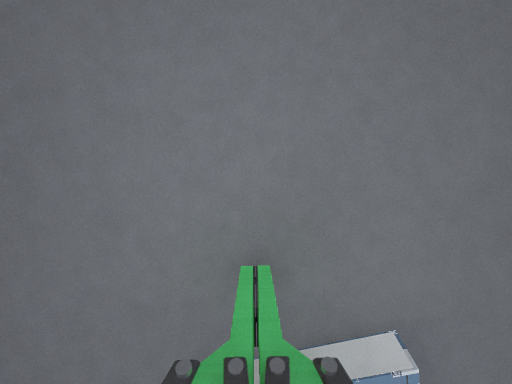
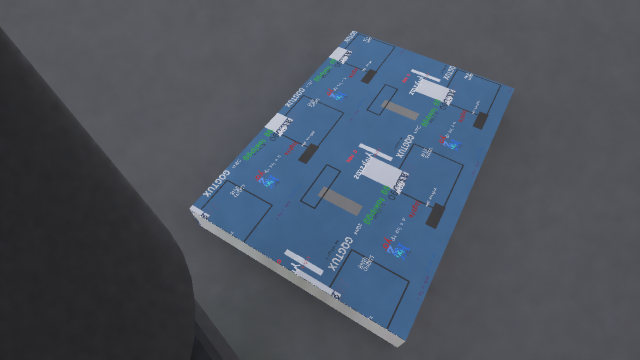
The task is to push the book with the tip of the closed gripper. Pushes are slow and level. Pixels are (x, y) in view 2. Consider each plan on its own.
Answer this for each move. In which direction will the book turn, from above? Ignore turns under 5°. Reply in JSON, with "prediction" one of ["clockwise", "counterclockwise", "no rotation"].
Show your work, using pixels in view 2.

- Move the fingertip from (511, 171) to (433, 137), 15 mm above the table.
Center of mass: (369, 151)
Looking along the push, its line passes 32 mm right of the center of mass.
Pushing on the right turns it counterclockwise.
Answer: {"prediction": "counterclockwise"}

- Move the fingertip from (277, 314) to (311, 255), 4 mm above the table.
Center of mass: (369, 151)
Looking along the push, its line passes 1 mm left of the center of mass.
That leaves almost no lever to turn it.
Answer: {"prediction": "no rotation"}
